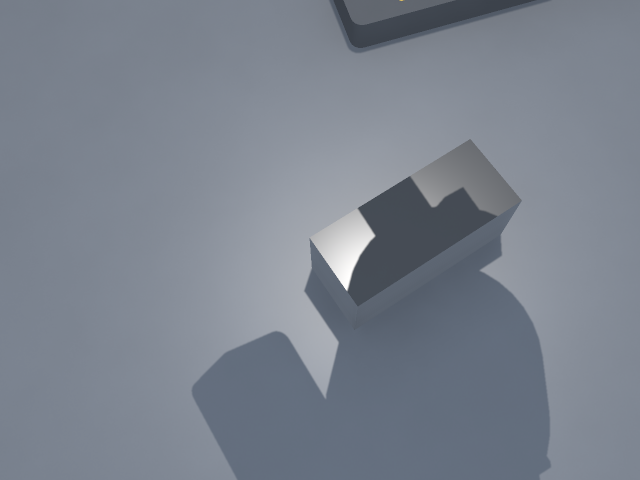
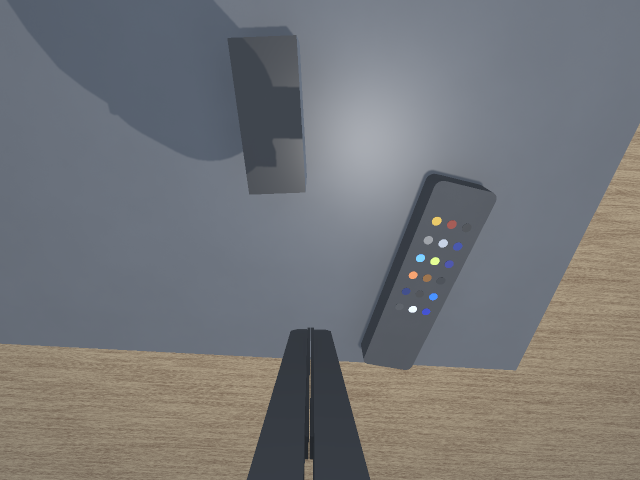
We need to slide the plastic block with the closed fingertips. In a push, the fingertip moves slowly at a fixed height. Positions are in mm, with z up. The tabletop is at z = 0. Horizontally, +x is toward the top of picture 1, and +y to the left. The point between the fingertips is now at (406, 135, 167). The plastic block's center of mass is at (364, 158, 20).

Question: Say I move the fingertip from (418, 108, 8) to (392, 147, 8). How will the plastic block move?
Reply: It slides, and turns counterclockwise by about 5° (seen from above).
